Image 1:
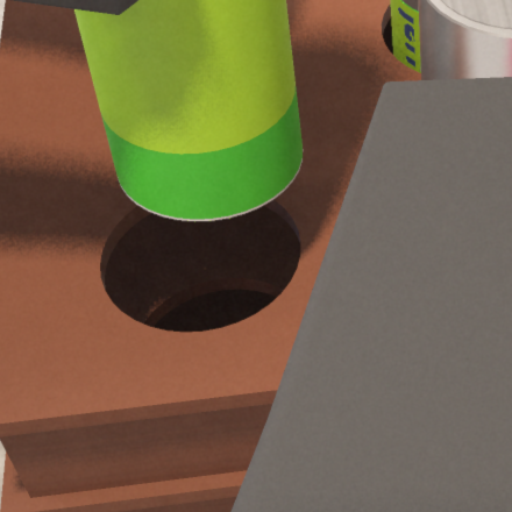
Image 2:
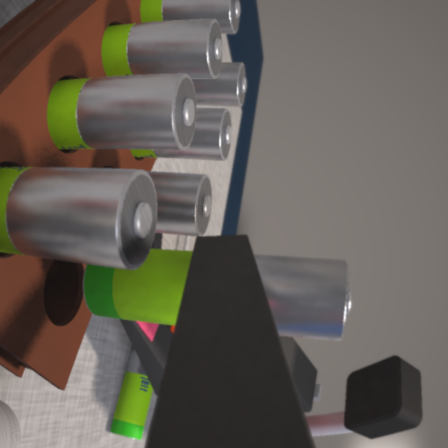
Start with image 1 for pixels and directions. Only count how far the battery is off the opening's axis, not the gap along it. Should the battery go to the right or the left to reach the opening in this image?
The left
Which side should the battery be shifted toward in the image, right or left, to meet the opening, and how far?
Left, 3.6 mm
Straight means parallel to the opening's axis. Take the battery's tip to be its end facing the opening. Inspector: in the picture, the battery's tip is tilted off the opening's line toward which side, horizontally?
Left
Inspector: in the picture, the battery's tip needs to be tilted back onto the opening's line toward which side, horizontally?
Right
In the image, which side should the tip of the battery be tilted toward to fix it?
Right
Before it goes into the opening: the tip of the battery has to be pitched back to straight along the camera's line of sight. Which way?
Away from the lens
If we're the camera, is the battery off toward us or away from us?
away from us
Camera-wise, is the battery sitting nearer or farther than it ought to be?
farther
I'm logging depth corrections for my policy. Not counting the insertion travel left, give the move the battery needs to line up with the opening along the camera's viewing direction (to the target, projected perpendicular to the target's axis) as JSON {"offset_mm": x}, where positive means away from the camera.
{"offset_mm": -2.1}
